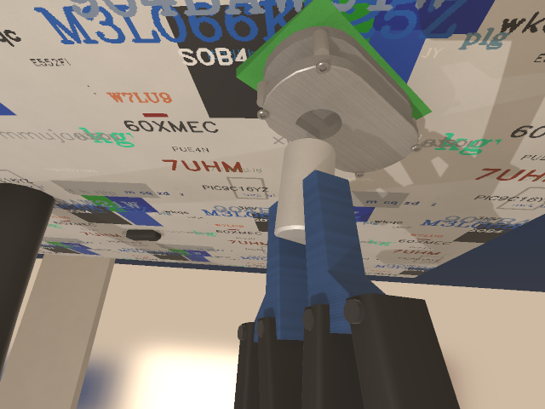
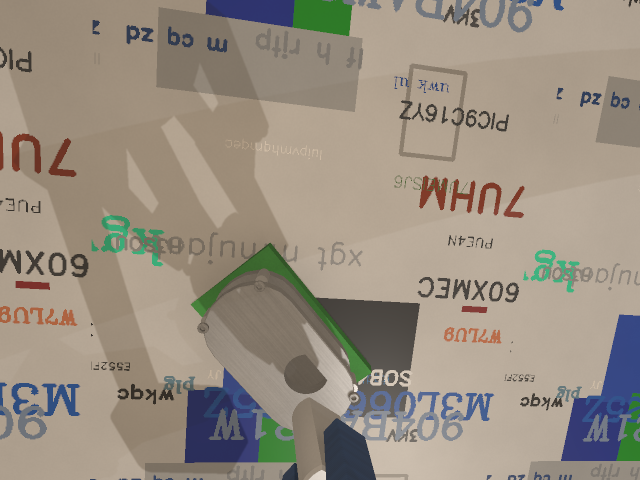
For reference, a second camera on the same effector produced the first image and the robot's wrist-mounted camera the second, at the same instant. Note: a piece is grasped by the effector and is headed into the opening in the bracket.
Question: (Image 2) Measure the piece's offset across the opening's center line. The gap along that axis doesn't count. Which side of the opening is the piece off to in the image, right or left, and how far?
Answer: Right, 3.7 mm
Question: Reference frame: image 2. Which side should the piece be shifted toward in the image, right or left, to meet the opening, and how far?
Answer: Left, 3.7 mm
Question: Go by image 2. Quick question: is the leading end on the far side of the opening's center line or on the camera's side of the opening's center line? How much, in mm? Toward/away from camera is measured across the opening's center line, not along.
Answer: Far side, 6.6 mm
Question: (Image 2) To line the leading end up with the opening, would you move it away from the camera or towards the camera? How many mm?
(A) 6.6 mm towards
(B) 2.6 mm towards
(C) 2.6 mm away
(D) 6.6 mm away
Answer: A
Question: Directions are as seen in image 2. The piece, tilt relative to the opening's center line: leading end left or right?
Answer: Left
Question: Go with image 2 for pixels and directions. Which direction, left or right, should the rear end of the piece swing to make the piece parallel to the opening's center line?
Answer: Left
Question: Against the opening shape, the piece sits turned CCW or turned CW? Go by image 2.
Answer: CCW
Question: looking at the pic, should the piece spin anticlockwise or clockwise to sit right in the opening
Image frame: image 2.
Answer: clockwise
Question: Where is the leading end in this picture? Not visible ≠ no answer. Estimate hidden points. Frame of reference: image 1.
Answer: (309, 151)
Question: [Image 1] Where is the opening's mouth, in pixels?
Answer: (318, 125)
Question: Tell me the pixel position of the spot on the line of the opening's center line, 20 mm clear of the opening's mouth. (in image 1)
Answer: (321, 167)
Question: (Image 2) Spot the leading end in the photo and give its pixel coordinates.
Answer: (315, 415)
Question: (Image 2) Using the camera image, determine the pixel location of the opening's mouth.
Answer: (306, 374)
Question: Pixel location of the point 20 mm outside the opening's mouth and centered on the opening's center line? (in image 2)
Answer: (305, 405)
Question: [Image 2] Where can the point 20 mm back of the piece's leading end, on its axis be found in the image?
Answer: (324, 455)
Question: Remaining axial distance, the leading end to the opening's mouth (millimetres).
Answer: 16.9 mm
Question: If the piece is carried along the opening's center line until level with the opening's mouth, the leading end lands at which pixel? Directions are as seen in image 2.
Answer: (315, 388)
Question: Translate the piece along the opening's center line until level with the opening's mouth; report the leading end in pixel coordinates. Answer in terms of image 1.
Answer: (307, 115)
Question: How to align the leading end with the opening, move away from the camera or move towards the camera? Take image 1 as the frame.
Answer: Away
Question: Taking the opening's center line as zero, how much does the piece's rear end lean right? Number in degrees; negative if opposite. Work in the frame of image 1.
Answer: -7
